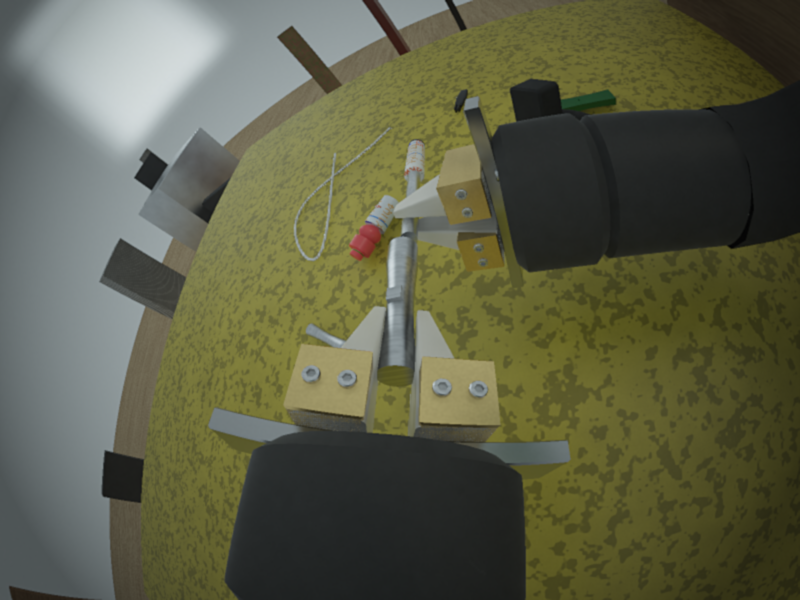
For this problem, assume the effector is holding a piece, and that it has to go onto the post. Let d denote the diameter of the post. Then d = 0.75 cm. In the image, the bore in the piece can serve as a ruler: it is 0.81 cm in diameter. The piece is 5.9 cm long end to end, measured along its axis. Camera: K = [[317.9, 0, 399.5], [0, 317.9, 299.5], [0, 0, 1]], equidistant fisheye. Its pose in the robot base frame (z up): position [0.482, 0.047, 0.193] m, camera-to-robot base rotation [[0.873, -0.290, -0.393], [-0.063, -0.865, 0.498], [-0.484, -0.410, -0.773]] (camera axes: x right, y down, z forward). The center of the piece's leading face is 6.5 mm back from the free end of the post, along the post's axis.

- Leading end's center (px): [403, 248]
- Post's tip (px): [408, 238]
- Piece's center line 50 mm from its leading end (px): [397, 350]
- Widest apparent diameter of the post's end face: 18 px
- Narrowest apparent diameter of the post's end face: 14 px
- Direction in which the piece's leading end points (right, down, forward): [0.04, -0.72, 0.69]
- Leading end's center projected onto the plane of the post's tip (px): [404, 239]
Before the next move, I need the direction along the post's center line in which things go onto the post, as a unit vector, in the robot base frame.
[0.00, 0.96, -0.27]
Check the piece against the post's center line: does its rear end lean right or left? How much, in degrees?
Right, 2.0 degrees
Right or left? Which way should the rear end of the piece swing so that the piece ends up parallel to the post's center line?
Left
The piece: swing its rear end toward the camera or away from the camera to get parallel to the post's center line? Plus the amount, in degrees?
Away, 0.2 degrees
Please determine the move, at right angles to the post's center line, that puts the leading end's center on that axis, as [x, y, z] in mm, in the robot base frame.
[2.0, -0.2, -0.6]
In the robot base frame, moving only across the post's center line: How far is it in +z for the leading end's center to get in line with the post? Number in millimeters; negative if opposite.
-0.6
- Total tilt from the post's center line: 2.0 degrees
